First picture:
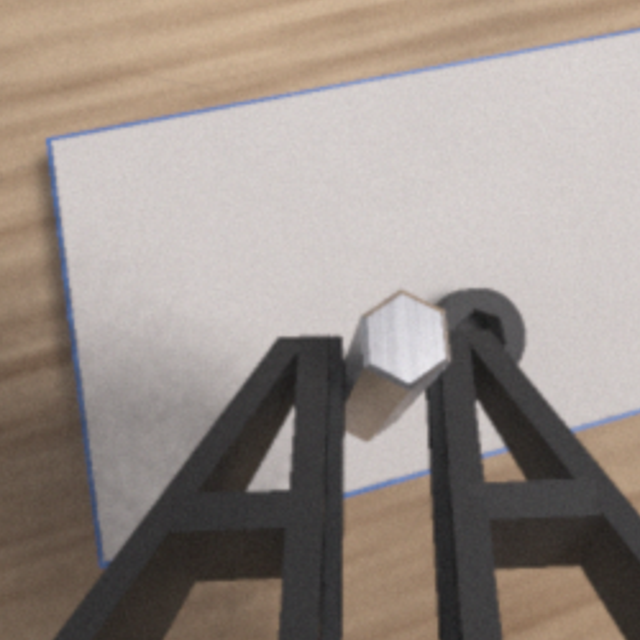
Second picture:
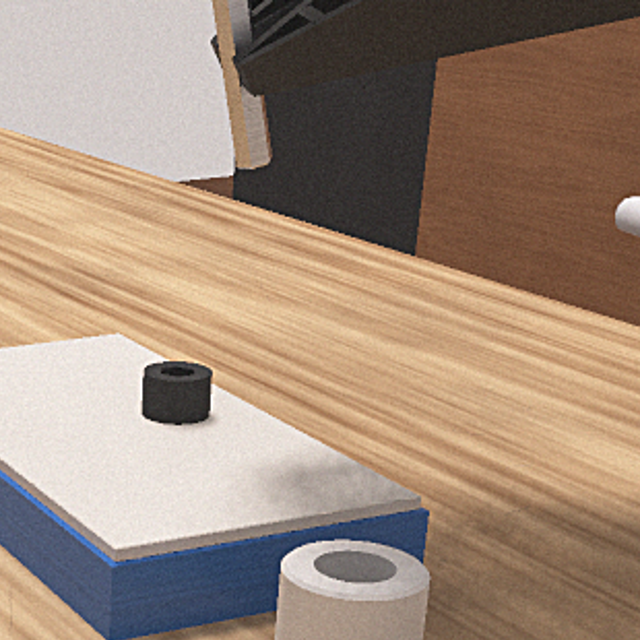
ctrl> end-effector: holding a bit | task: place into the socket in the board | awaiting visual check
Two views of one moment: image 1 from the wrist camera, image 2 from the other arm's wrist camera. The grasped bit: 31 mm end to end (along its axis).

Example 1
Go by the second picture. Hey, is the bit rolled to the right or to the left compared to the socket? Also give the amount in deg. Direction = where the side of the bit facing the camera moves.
10° left
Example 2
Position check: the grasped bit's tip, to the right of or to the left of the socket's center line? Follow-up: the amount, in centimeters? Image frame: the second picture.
1.20 cm right
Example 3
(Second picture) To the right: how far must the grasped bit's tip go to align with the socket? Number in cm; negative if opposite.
-1.20
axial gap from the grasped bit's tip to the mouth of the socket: 4.45 cm
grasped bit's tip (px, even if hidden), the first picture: [364, 405]
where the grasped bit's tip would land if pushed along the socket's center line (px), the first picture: [328, 375]
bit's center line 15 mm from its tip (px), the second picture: [242, 79]
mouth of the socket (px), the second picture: [177, 370]
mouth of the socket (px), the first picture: [481, 335]
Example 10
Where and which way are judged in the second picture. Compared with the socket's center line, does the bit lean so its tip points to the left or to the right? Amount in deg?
12° right
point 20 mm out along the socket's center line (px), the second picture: [182, 272]
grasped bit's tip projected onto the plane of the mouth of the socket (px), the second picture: [238, 403]
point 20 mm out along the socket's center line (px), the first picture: [518, 339]
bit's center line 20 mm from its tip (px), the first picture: [388, 367]
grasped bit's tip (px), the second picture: [254, 163]
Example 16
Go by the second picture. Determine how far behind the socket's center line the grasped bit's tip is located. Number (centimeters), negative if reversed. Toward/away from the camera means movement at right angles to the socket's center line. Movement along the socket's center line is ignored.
-1.97
